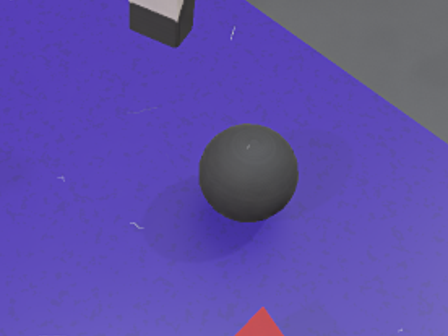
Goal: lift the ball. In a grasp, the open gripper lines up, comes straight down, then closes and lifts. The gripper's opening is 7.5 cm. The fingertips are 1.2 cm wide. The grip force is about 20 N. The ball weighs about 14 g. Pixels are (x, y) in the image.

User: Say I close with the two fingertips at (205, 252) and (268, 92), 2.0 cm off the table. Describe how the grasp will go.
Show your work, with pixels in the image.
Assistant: Way in: clear.
The fingers overlap it by 1.5 cm from their tips.
Width at the pads: 3.3 cm
Once gripped, the pads press on it about 10° from head-on.
Weight: about 14 g
Center of mass: (247, 173), 0.3 cm horizontally from the middle of where it's gripped
The pads can hold that.
Answer: It's held firmly, and lifts cleanly.
